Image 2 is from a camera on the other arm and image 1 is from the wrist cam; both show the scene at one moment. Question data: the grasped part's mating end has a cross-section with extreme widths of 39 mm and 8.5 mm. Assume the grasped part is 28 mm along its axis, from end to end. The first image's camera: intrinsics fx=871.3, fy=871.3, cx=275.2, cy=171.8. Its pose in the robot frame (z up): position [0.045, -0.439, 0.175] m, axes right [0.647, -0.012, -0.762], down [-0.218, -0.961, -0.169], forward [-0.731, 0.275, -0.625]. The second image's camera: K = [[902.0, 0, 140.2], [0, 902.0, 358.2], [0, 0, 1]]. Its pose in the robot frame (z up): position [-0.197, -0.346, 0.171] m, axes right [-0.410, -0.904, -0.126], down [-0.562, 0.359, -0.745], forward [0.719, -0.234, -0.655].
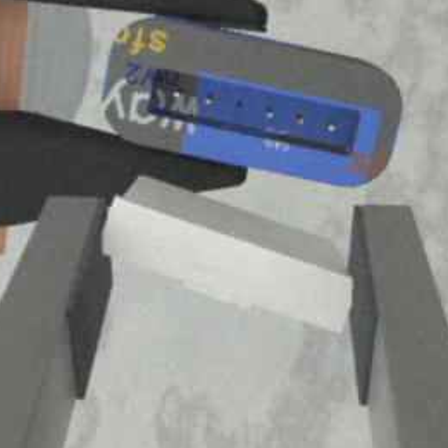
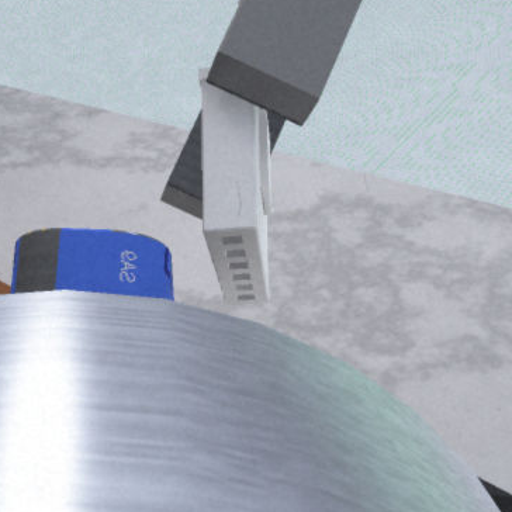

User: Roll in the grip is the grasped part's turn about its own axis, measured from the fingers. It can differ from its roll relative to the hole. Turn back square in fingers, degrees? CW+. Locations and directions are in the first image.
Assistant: -18°
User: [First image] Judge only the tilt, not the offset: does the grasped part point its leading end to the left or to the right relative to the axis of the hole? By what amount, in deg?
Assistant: 1° left
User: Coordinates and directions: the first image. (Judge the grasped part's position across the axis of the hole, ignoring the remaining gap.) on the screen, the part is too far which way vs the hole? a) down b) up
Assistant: a
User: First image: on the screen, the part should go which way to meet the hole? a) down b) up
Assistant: b
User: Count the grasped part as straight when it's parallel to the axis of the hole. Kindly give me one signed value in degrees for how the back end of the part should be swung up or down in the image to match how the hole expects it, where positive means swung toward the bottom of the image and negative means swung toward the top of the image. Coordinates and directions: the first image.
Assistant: +3°
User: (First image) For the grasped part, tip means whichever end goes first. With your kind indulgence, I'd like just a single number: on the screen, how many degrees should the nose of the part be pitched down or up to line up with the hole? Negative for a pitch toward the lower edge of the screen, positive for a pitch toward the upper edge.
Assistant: +3°
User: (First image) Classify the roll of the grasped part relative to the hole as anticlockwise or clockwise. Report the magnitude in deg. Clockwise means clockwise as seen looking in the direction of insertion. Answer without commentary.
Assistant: 8° clockwise
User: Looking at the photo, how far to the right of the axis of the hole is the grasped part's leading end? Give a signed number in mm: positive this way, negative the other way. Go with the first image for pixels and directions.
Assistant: -4.4
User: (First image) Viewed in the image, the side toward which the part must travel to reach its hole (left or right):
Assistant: Right
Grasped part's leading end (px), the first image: (231, 229)
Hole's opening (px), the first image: (254, 112)
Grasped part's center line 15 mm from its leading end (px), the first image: (230, 247)
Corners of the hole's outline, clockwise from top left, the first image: (155, 66), (362, 111), (351, 157), (146, 113)
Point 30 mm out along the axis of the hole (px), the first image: (252, 137)
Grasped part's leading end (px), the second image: (239, 271)
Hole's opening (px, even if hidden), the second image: (113, 288)
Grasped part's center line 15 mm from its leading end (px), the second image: (238, 192)
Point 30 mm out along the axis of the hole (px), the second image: (124, 132)
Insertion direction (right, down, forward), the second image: [-0.06, 0.97, -0.23]
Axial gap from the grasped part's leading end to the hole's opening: 4.2 mm
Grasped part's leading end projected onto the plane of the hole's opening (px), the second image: (238, 294)
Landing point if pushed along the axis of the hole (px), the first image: (232, 223)
